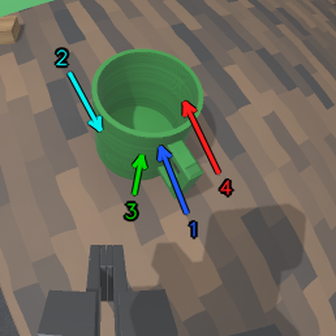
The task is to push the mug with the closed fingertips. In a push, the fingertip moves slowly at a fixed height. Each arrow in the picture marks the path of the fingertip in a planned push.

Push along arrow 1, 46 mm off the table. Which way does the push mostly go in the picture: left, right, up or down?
up

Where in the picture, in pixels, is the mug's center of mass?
[145, 127]

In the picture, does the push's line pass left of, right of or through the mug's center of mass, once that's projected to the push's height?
Through it

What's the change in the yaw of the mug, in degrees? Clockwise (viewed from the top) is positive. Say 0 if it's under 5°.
0
